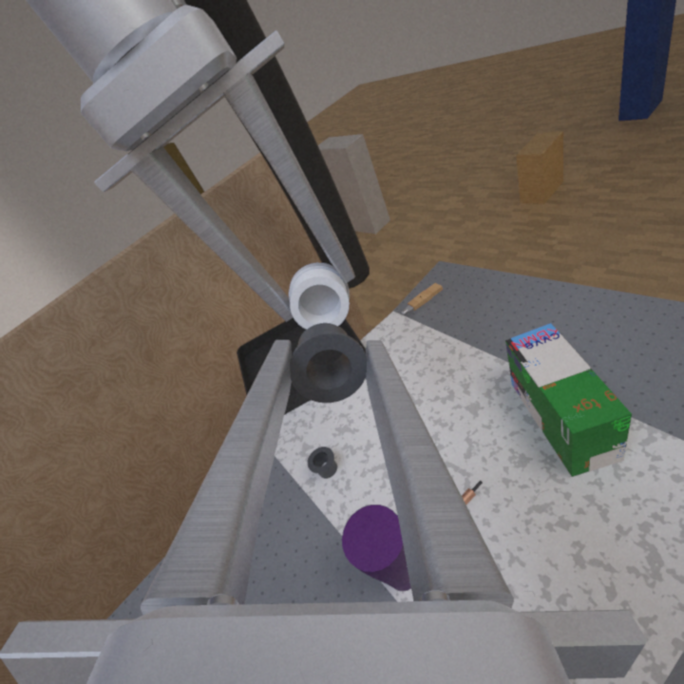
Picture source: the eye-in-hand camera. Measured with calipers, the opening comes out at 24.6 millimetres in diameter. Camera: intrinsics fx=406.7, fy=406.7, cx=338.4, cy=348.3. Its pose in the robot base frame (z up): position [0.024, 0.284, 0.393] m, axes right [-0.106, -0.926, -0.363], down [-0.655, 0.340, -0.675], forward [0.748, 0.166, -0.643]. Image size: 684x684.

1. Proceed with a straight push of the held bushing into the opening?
No. Tilt the held bushing's rear end 4° left, pivoting on its leading end. Shift the held bushing 1 mm left and 1 mm to the near side. Then guide it straight in.

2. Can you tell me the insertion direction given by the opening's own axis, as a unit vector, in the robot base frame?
[0.97, 0.05, -0.25]

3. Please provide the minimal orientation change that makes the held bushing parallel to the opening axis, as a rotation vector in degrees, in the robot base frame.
[-1, 1, -4]
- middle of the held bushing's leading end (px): [324, 346]
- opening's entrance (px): [319, 305]
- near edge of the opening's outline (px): [318, 284]
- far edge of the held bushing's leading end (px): [325, 369]
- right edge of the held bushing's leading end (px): [350, 345]
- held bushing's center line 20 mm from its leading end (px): [328, 367]
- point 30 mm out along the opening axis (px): [320, 326]
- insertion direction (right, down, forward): [-0.06, -0.45, 0.89]
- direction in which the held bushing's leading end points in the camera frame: [-0.12, -0.43, 0.89]
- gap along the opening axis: 51 mm
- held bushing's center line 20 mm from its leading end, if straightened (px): [325, 368]
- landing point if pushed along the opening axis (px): [322, 307]
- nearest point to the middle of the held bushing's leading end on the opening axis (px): [321, 344]
